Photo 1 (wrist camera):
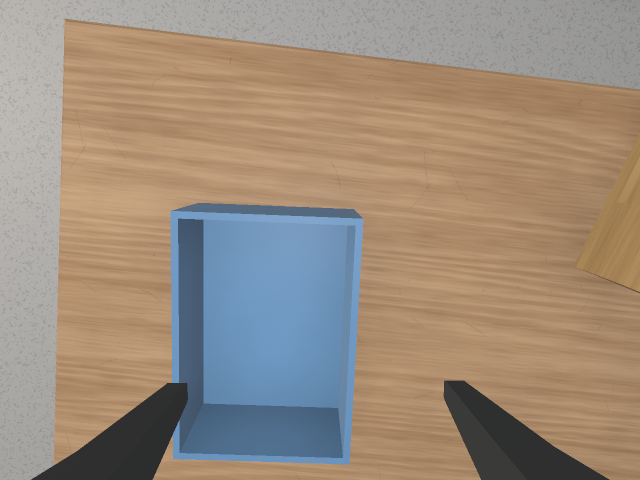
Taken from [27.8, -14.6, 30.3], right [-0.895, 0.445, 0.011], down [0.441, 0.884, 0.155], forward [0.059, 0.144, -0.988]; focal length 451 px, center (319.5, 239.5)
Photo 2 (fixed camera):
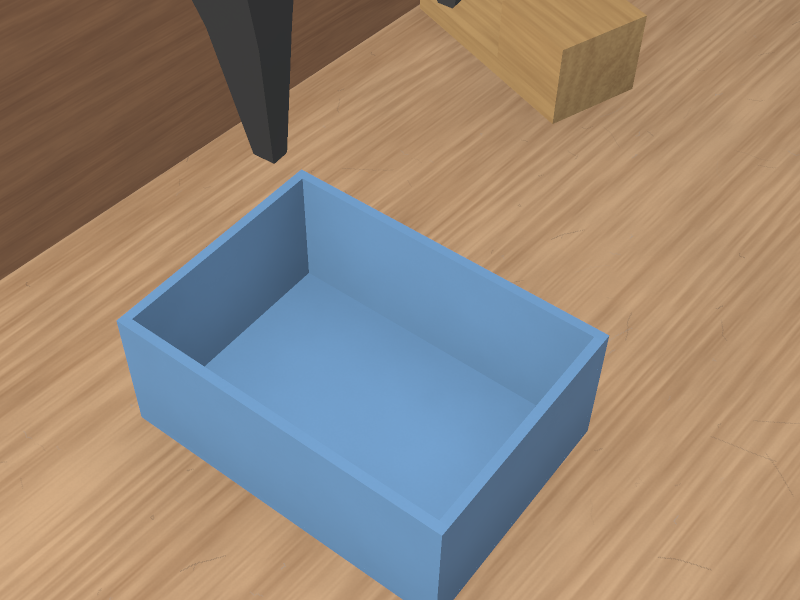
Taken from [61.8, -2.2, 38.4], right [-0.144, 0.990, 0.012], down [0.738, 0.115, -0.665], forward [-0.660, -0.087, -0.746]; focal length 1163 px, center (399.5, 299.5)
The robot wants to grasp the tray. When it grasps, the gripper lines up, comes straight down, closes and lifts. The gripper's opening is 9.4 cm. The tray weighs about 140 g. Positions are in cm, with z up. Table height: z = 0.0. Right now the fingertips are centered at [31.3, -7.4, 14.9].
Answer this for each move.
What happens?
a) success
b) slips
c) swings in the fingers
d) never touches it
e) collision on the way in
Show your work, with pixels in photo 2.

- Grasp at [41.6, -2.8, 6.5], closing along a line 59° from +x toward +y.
Open fingertips: [348, 419] and [583, 580]
Their height above the table: 6.5 cm
Way in: clear.
Between the pads: nothing. They close 0.5 cm short of it.
Answer: d
